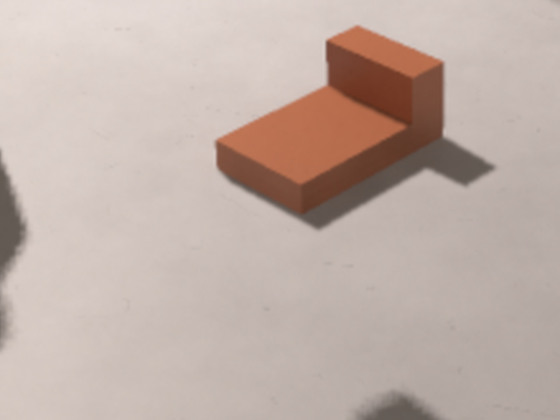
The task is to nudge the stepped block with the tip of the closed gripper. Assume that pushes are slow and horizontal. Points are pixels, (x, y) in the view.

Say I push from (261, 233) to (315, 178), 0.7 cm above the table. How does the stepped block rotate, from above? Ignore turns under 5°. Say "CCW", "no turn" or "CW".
no turn
